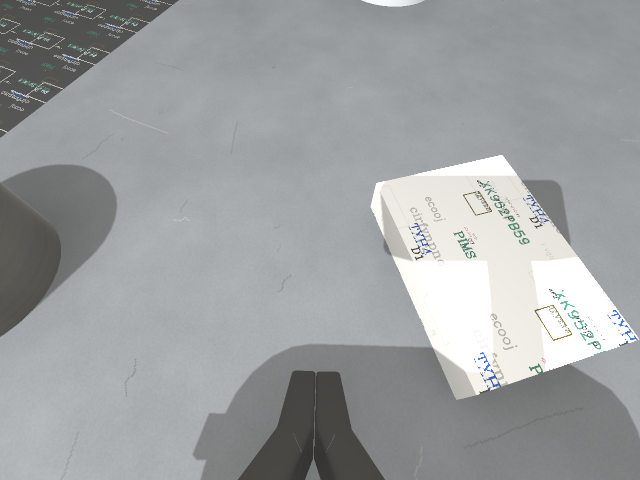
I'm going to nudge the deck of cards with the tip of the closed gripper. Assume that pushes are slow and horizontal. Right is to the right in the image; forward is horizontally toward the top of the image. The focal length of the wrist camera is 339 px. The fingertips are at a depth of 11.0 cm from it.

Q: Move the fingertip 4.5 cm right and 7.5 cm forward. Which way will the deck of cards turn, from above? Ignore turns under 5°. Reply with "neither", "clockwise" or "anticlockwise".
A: clockwise
